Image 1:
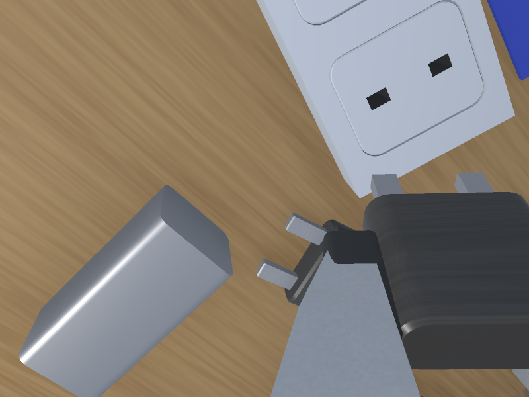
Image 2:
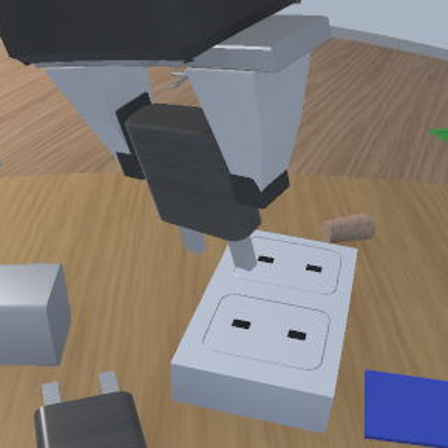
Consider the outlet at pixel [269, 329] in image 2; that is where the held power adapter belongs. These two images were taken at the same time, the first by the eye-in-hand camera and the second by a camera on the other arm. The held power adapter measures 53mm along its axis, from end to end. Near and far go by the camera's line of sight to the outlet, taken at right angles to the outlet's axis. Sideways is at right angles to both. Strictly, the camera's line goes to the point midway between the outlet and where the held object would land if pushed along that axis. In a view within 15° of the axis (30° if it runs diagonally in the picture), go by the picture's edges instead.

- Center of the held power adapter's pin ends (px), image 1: (425,178)
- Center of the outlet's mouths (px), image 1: (409,82)
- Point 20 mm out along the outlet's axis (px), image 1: (437,93)
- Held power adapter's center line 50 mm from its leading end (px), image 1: (495,332)
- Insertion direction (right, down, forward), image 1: [-0.13, -0.38, 0.92]
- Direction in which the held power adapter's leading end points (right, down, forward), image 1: [0.01, -0.58, 0.81]
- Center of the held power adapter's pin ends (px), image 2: (220,257)
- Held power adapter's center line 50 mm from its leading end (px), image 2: (179,125)
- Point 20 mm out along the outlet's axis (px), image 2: (273,287)
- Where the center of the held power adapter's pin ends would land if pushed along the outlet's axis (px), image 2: (217,341)
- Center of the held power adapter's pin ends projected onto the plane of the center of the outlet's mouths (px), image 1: (376,140)

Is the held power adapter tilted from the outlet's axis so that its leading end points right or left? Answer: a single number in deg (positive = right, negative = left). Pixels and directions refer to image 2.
14.7

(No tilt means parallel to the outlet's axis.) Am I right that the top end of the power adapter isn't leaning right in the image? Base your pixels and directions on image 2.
Yes

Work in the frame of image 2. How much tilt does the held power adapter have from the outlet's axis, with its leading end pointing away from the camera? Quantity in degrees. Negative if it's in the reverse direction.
5.6

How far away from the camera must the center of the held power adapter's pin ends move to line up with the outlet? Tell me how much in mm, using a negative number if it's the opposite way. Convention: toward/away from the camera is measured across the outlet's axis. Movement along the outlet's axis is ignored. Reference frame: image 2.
9.1

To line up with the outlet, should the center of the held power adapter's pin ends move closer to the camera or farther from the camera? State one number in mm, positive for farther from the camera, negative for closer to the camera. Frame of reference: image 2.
9.1

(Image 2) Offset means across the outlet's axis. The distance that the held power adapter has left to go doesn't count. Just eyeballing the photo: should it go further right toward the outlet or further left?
It should go further right.

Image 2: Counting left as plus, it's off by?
19.0 mm

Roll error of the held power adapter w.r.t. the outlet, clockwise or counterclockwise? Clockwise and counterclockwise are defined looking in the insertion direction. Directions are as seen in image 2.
Clockwise

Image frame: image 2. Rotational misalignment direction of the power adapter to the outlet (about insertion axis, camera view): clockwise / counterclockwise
clockwise

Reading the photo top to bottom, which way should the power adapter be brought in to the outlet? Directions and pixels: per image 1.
Toward the top

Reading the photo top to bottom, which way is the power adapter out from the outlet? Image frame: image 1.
Toward the bottom
